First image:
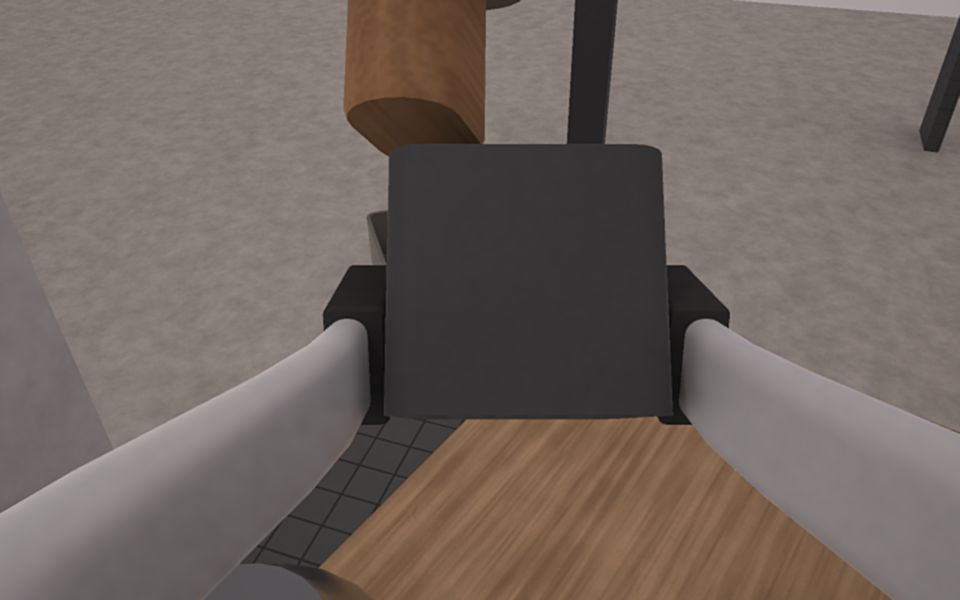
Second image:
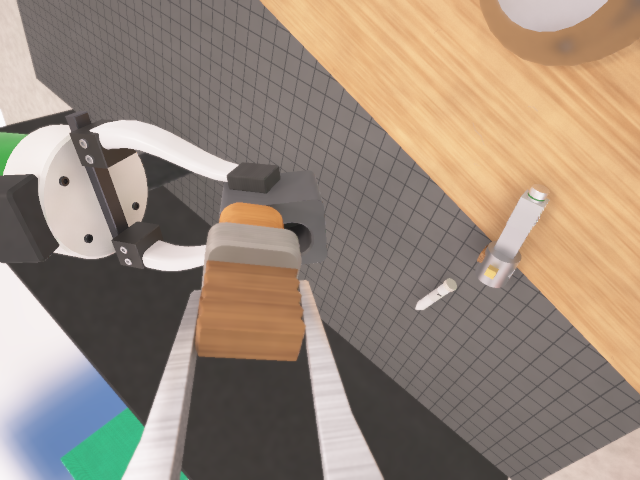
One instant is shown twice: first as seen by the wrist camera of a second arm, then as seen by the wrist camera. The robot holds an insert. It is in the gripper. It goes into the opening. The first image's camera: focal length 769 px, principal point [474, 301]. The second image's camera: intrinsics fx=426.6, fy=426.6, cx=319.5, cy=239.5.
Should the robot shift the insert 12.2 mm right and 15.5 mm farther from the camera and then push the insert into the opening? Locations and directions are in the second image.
No. Roll the insert 16° counterclockwise, as seen from its rear end. Then make that move, and slide it straight in.

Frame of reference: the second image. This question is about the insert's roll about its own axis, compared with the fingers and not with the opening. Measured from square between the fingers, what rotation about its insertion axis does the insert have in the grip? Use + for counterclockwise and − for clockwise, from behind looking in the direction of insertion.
-13°

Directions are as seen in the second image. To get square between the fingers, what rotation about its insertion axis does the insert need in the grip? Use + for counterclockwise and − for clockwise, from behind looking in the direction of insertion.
13°
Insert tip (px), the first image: [417, 134]
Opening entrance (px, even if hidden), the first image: [533, 204]
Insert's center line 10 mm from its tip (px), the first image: [418, 65]
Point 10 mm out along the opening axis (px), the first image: [532, 140]
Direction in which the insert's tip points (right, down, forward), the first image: [-0.01, 0.99, -0.16]
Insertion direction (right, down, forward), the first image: [0.00, 0.99, -0.16]
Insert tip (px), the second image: [251, 220]
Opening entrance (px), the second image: [281, 241]
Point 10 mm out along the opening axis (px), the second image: [283, 254]
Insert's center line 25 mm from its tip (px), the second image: [251, 255]
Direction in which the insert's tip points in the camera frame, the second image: [-0.13, -0.54, 0.83]
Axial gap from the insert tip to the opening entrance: 6.6 mm
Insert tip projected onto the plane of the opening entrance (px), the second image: [251, 212]
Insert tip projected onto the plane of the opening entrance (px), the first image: [416, 181]

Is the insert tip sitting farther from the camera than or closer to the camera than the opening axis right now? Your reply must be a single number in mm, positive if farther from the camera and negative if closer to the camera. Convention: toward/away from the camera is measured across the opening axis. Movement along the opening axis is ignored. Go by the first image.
-10.9

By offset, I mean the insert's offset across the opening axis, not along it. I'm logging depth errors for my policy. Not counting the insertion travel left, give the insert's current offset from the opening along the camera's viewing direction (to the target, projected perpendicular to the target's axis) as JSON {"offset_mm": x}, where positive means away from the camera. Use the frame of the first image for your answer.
{"offset_mm": -10.9}
